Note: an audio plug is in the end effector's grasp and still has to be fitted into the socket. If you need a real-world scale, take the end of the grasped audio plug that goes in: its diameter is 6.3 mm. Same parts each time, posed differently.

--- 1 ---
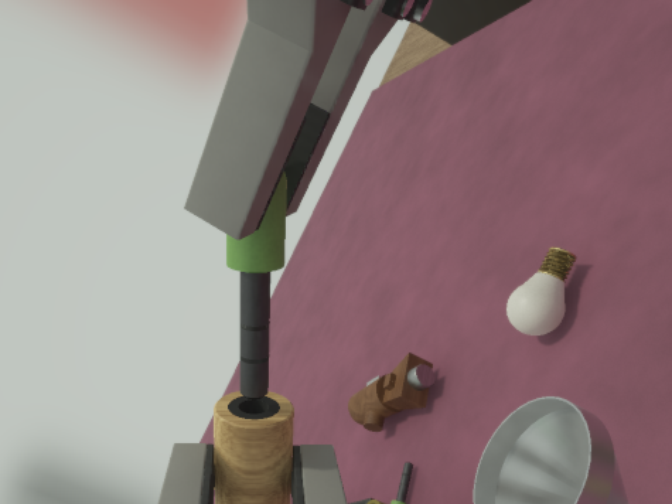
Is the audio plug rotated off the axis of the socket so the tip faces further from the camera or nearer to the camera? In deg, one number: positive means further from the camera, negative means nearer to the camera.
0

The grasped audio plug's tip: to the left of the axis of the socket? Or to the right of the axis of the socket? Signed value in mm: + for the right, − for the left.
0

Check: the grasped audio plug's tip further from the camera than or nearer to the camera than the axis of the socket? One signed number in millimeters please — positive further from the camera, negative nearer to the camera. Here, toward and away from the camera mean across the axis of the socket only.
0

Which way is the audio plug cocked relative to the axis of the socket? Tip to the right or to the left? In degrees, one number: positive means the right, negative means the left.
0

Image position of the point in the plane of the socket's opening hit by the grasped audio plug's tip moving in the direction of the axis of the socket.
(253, 406)

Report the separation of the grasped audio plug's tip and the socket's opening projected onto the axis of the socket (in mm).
3

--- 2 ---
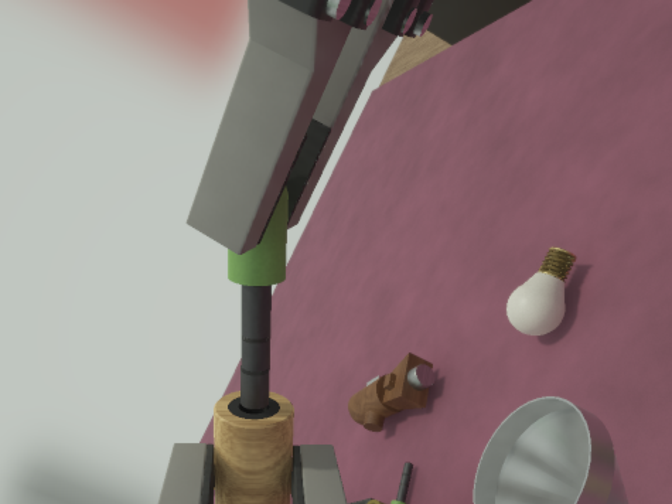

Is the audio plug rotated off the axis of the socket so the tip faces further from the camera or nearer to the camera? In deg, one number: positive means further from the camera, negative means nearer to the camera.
0

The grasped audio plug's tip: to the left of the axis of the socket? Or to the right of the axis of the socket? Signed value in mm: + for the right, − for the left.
0

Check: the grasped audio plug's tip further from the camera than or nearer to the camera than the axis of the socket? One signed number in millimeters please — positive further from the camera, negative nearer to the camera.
0

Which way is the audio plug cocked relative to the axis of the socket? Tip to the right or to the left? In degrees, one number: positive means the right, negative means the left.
0

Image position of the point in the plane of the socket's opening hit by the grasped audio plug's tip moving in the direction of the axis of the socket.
(254, 407)

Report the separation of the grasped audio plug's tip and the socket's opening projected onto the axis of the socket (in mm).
0

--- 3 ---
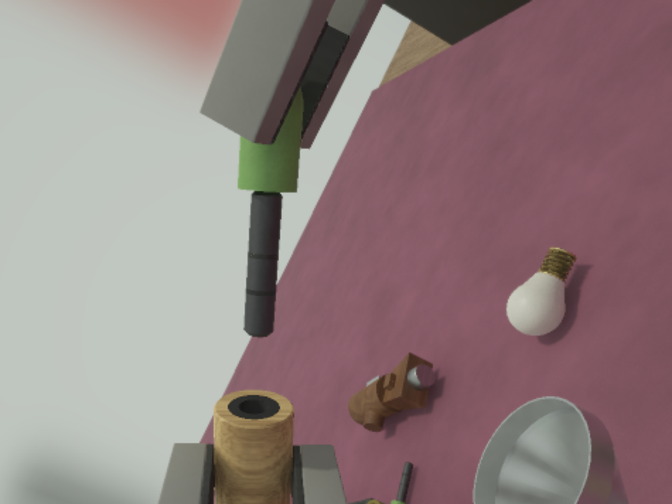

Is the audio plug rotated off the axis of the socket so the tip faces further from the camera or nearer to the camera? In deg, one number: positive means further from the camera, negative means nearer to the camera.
-7

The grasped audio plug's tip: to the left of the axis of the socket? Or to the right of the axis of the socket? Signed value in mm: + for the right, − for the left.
1

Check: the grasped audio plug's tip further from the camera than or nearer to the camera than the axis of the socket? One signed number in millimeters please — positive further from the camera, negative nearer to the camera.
-1

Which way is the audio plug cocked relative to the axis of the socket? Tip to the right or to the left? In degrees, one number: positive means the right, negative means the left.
-3

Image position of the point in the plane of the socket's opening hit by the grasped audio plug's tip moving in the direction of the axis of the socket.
(257, 409)

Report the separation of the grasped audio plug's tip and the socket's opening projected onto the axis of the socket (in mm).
18

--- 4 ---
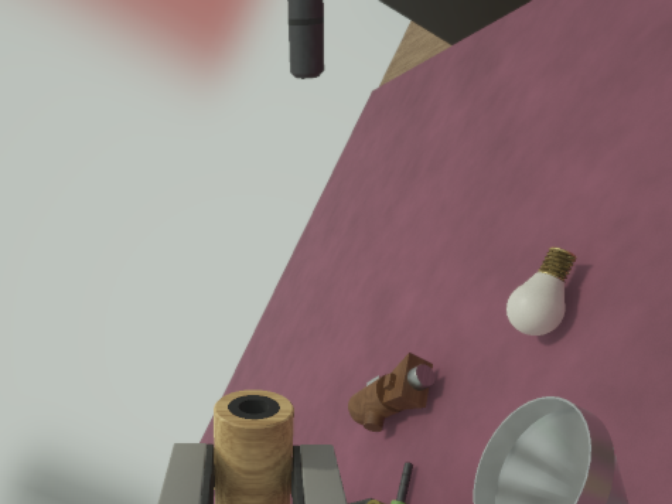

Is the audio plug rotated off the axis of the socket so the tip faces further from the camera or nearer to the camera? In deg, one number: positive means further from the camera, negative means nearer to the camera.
8

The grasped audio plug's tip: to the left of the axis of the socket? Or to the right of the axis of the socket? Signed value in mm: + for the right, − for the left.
9

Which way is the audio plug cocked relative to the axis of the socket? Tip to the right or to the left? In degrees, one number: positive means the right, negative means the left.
4

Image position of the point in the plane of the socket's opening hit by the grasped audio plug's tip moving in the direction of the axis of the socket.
(294, 407)

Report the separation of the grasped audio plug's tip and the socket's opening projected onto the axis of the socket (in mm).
69

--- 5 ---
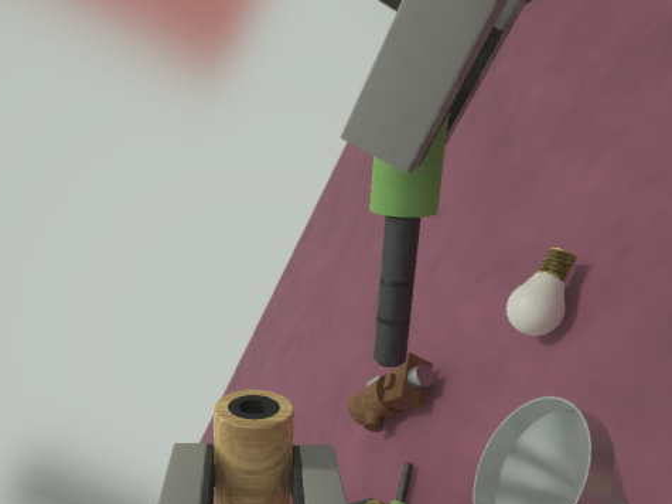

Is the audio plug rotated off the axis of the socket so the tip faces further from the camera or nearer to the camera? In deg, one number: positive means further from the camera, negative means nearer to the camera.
0

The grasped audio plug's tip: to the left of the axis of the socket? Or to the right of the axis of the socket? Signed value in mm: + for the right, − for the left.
28

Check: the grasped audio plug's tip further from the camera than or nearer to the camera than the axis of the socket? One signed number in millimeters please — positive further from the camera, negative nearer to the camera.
-10

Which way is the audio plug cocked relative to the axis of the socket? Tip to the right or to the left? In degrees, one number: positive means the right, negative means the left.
0

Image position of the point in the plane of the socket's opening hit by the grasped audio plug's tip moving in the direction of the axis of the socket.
(382, 437)

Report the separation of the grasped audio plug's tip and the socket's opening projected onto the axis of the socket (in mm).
17

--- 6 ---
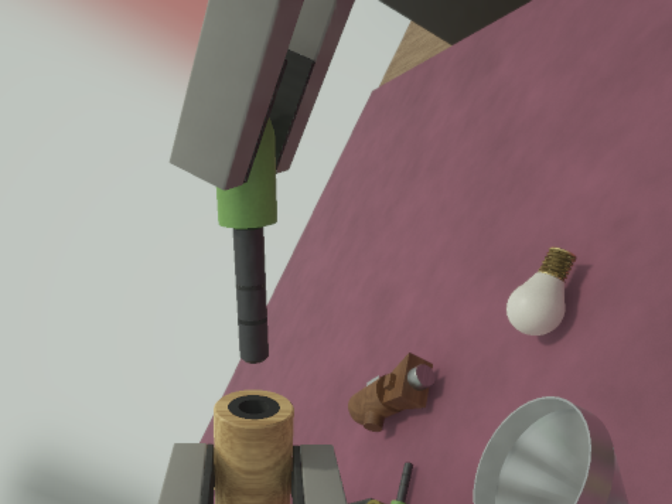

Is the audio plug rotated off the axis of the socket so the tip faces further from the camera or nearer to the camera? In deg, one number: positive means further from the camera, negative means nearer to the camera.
-1

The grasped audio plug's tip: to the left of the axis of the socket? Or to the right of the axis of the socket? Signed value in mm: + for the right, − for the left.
0

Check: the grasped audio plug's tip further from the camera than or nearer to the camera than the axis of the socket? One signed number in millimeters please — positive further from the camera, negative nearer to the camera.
0

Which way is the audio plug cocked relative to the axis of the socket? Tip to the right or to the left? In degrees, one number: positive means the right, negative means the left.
3

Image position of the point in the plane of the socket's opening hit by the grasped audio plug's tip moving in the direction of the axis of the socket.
(253, 407)

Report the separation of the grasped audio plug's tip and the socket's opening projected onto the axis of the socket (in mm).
12

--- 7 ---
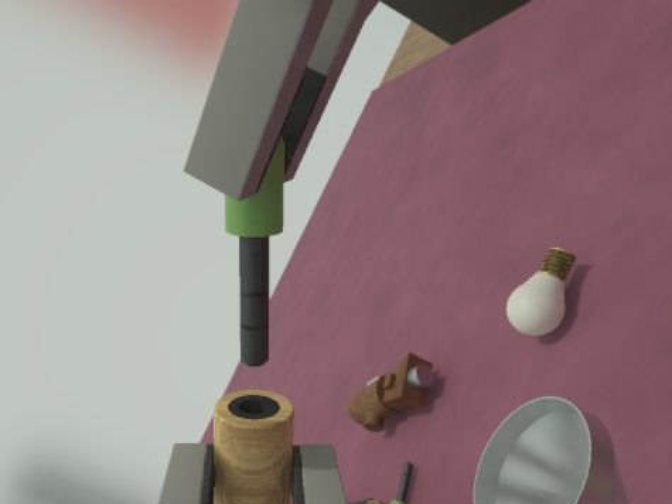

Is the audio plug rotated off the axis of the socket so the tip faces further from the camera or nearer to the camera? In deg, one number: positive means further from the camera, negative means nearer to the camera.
0

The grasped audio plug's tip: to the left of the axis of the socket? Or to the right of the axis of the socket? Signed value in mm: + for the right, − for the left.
0

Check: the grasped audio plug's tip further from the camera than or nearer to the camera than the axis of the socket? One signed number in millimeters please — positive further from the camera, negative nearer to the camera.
3

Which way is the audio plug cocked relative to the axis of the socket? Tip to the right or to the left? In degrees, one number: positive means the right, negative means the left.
1

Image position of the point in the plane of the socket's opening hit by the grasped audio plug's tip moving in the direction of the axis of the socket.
(254, 400)

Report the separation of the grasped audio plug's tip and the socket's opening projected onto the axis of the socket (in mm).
9

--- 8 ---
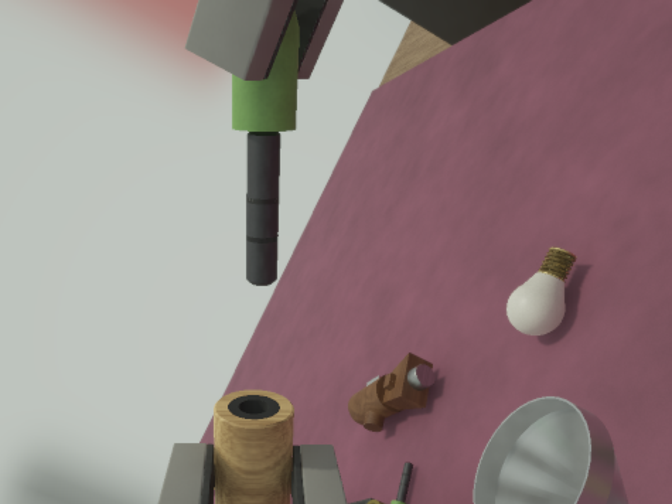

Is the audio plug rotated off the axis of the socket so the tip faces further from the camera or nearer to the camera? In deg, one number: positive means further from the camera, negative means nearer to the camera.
0

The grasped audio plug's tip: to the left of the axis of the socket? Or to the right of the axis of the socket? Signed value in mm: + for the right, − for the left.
1

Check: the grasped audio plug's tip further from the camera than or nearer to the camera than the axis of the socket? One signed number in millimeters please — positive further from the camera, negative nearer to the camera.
-3

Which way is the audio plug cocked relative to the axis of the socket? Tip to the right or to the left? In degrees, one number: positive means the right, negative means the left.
0

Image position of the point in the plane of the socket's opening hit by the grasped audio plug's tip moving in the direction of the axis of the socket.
(259, 413)

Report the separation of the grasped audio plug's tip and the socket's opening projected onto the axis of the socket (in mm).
30
